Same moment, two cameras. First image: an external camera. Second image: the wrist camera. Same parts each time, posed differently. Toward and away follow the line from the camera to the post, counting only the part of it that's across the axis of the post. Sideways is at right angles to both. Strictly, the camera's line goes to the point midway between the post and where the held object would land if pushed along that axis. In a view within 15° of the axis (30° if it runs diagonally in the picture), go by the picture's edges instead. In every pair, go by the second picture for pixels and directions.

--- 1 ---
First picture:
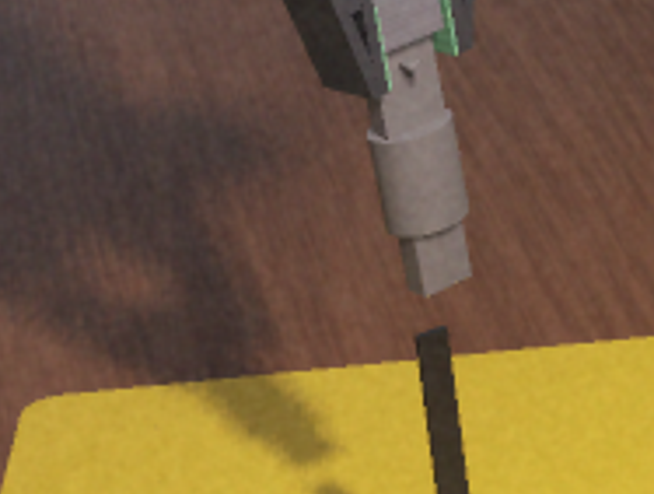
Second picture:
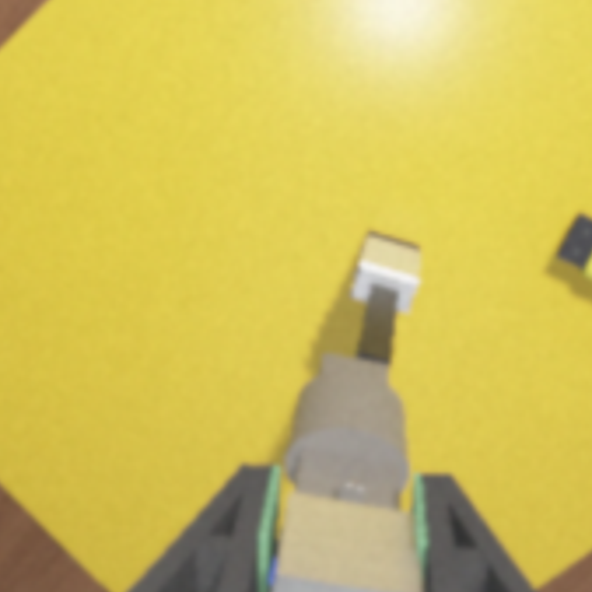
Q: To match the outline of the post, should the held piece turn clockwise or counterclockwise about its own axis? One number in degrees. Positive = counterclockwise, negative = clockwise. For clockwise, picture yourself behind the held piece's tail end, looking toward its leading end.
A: -5
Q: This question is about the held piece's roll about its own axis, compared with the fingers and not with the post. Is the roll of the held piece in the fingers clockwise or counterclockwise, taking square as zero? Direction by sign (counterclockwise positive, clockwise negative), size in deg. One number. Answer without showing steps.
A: -9

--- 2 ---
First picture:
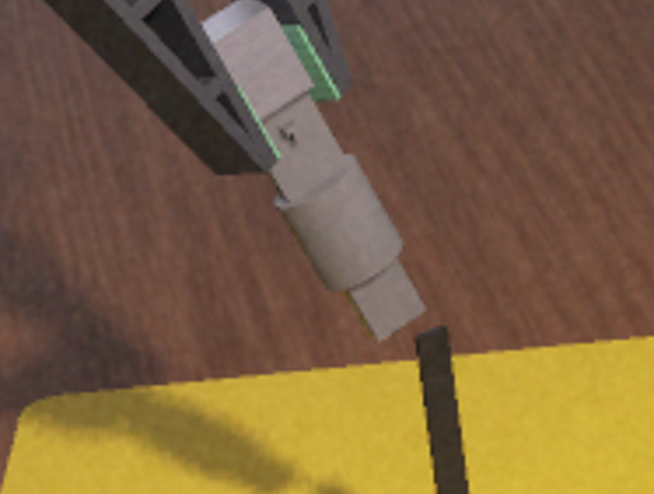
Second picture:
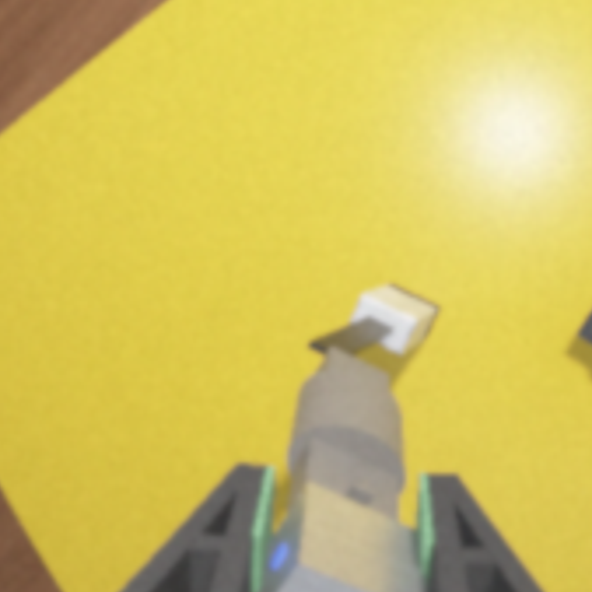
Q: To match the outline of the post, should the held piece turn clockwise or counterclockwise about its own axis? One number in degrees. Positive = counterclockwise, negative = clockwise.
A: 6
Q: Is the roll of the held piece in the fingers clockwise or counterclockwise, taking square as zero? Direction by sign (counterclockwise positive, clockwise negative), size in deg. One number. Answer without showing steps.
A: -26

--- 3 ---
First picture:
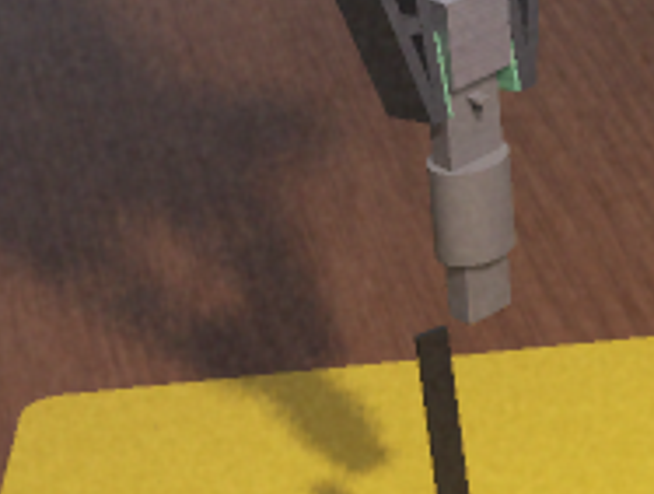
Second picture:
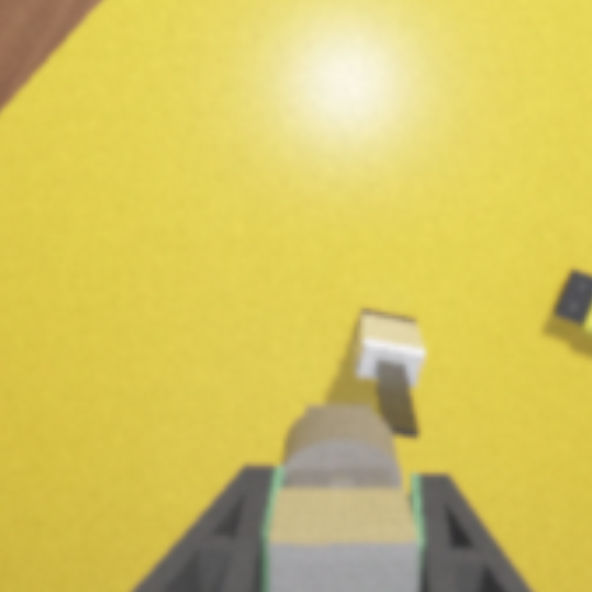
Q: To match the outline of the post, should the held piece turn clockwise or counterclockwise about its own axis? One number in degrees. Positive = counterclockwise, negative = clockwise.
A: -13
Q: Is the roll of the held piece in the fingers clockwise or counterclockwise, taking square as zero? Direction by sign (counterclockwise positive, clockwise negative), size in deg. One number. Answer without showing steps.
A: 3

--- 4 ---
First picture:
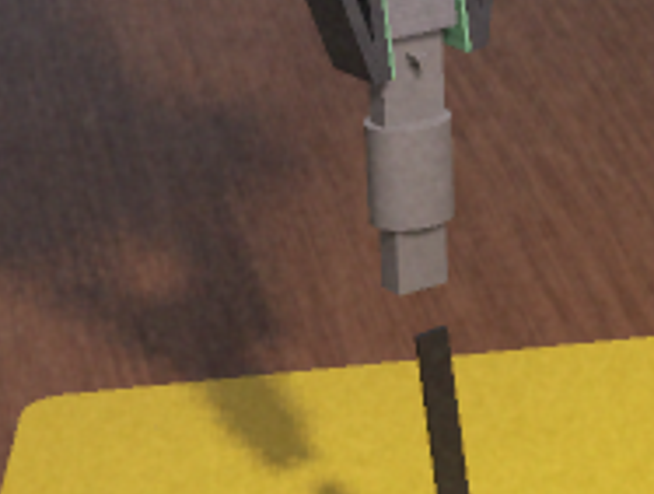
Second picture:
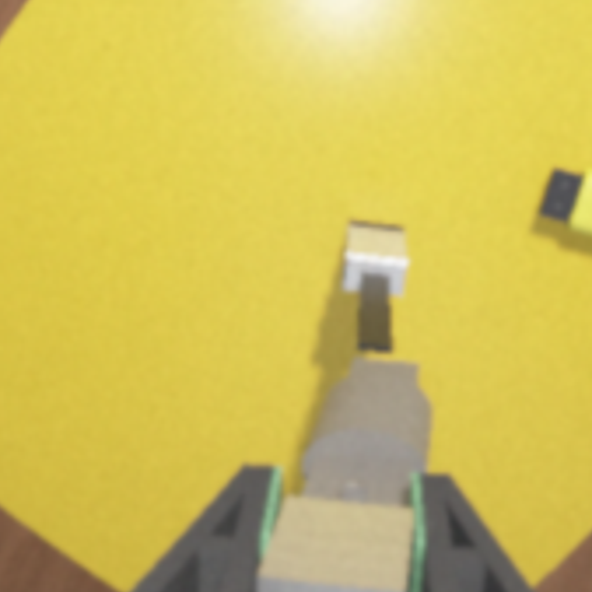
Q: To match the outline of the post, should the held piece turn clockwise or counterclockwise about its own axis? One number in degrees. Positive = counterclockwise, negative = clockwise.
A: -5
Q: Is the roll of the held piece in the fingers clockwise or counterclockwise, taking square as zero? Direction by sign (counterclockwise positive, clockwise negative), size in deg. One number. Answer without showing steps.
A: 0
